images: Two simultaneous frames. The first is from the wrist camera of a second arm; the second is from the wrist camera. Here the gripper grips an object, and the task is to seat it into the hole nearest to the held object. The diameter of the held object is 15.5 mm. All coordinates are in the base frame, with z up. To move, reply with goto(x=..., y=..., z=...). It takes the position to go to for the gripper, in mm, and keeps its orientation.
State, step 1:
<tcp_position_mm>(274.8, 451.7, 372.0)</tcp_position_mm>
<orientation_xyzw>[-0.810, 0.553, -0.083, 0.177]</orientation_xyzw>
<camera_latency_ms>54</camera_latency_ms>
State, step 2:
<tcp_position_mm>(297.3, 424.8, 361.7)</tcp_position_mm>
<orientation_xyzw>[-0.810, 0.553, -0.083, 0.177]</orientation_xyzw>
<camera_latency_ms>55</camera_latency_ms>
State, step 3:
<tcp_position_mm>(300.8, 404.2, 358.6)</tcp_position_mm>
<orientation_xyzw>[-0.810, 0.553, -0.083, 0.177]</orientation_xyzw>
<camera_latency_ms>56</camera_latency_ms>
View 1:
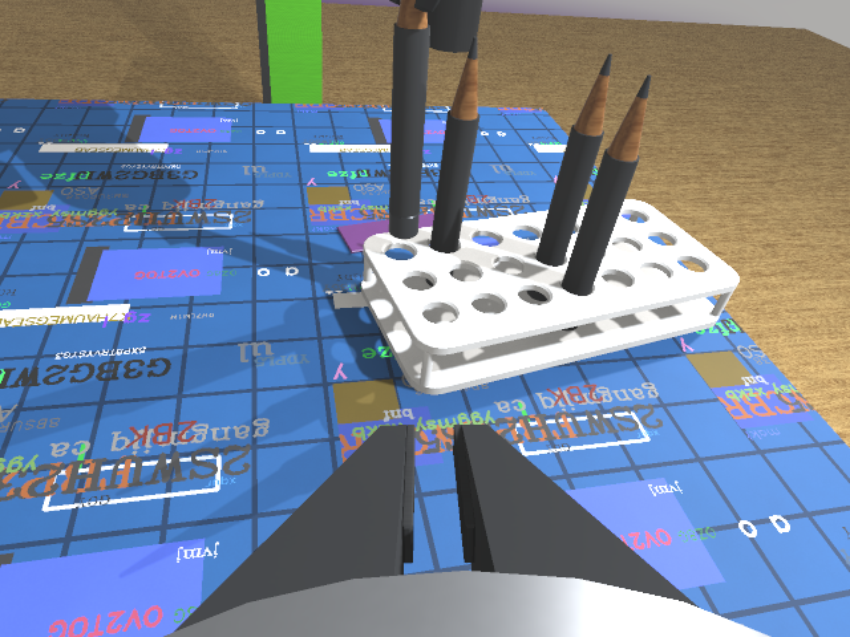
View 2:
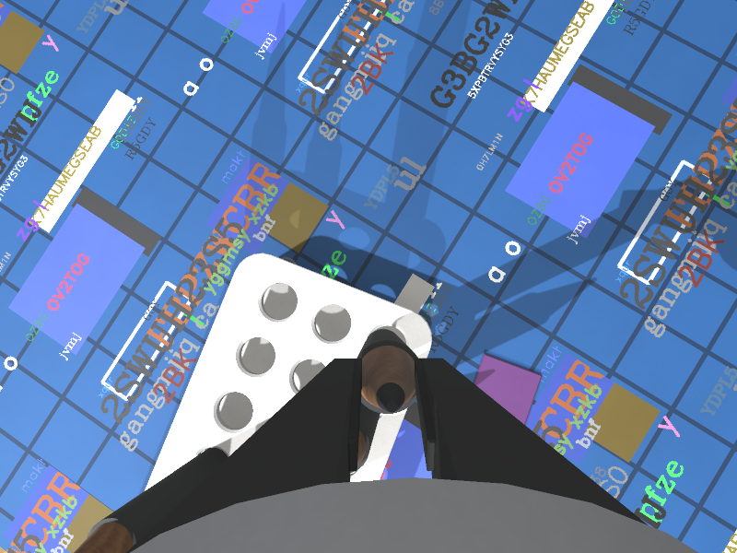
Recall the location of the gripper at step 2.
(297.3, 424.8, 361.7)

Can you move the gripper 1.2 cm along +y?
goto(x=300.8, y=416.2, z=358.6)
